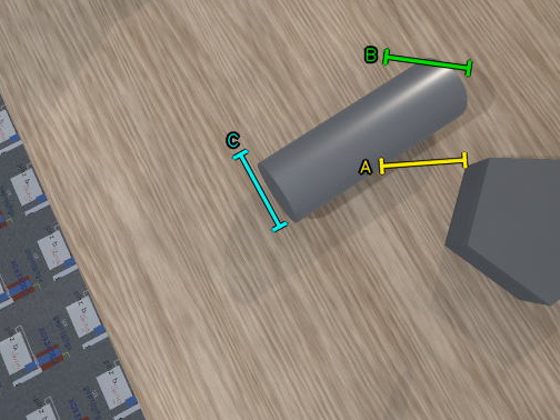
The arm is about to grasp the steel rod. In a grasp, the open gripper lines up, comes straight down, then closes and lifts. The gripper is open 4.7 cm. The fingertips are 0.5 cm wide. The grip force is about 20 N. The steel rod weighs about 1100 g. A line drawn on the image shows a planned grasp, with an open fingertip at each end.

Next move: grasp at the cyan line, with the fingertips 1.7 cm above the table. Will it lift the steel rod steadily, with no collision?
No
